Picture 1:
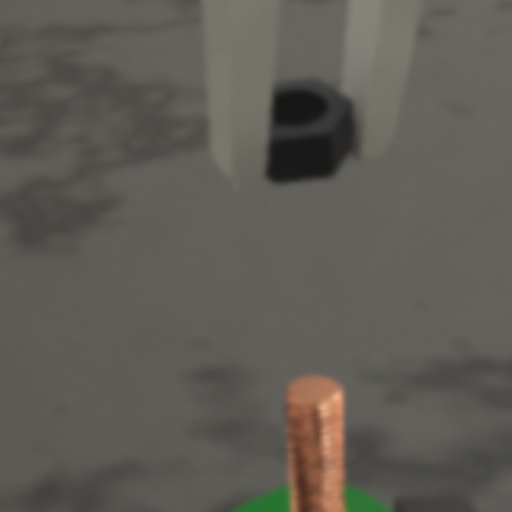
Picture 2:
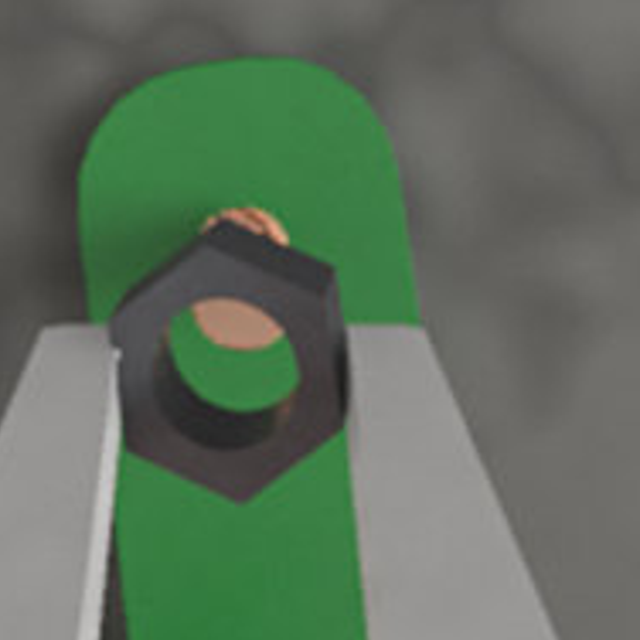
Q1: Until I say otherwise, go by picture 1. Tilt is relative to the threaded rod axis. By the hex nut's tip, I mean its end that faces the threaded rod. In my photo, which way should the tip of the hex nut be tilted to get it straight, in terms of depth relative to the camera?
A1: Toward the camera
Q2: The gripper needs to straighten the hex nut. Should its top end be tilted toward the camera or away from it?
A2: away
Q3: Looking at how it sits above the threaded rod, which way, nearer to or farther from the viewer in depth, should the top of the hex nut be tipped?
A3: Away from the viewer
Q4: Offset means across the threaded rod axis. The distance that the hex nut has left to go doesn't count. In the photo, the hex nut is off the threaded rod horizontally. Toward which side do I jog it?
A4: The right side
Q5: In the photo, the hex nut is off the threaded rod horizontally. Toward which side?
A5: The left side
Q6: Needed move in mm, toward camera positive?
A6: 1 mm
